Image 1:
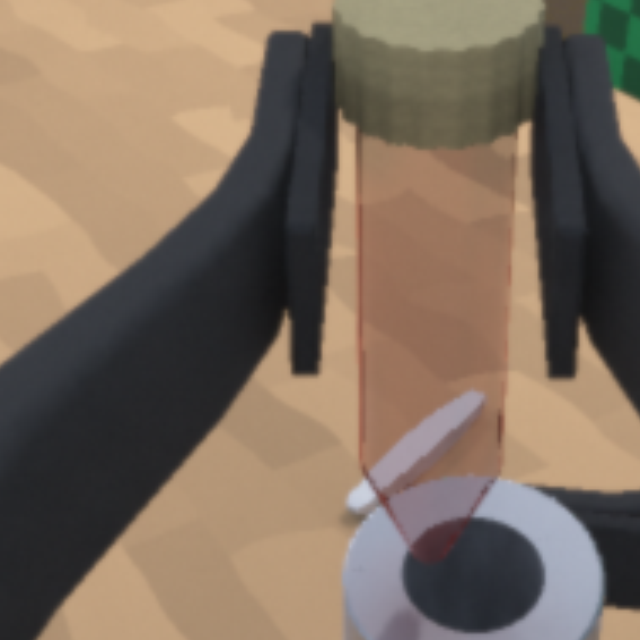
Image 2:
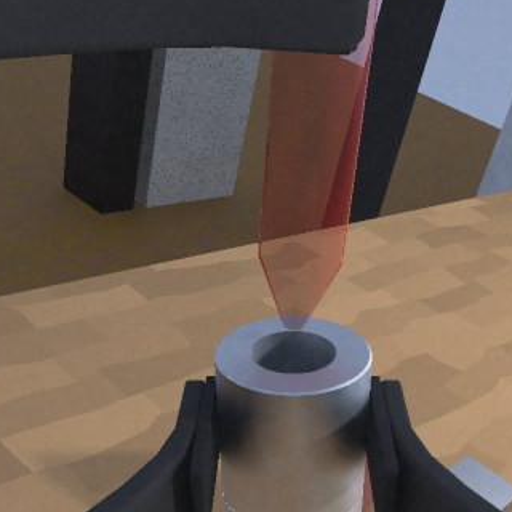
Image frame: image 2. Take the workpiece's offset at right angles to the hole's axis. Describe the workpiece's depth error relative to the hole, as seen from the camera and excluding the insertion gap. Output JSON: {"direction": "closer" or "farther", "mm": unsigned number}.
{"direction": "farther", "mm": 5}
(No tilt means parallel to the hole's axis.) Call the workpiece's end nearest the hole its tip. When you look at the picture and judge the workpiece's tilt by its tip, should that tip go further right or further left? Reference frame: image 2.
The tip should go further right.
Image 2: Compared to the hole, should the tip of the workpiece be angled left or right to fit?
Right.
